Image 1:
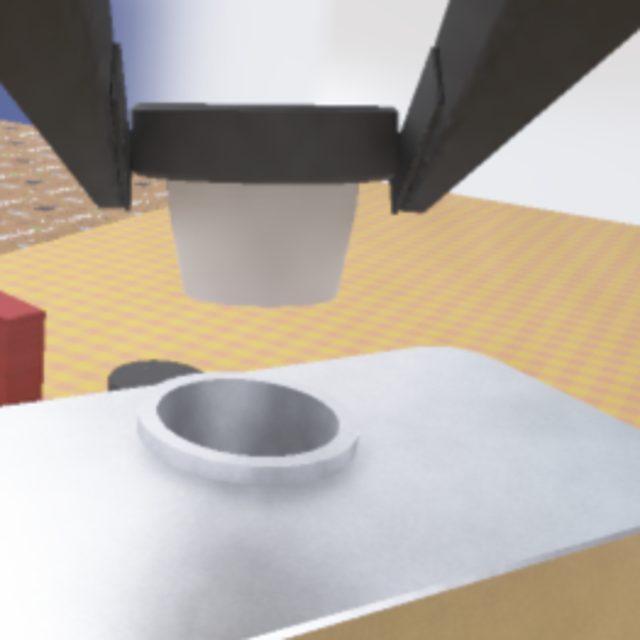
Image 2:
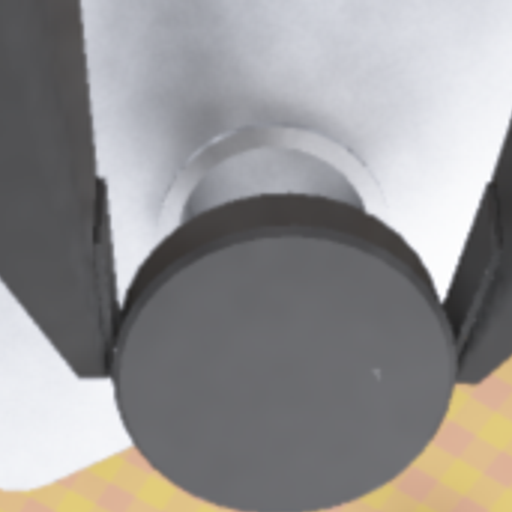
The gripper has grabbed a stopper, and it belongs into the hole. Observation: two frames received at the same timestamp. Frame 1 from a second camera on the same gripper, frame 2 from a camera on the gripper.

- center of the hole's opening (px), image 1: (247, 414)
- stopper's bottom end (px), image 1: (259, 292)
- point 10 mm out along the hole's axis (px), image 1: (252, 360)
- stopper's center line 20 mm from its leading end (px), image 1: (262, 172)
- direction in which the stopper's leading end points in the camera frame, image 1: [-0.01, 0.99, 0.11]
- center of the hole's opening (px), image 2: (273, 242)
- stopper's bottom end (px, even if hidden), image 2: (273, 273)
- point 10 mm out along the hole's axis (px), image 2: (272, 262)
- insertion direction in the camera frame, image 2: [0.07, -0.43, 0.90]
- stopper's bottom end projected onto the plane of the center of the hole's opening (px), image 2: (274, 225)
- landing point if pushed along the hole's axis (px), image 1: (248, 421)
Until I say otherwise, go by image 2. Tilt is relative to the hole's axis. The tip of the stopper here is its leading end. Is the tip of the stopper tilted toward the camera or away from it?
toward
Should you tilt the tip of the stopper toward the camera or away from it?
away
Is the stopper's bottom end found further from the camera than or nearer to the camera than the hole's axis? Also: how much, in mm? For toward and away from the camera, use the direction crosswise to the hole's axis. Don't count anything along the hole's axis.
nearer, 3 mm
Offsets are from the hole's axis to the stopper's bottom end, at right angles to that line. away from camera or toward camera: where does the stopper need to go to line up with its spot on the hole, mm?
away from camera, 3 mm
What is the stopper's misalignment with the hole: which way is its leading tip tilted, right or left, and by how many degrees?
Left, 3 degrees
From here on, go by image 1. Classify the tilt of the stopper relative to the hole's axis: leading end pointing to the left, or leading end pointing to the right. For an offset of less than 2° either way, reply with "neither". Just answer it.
right
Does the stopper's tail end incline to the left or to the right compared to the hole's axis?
left
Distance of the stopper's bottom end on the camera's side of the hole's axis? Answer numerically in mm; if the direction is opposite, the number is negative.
3
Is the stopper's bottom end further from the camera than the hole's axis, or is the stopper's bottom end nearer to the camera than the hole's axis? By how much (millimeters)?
nearer, 3 mm
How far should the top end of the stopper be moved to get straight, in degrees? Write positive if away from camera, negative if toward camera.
-7°
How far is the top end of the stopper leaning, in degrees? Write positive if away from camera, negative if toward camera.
+7°
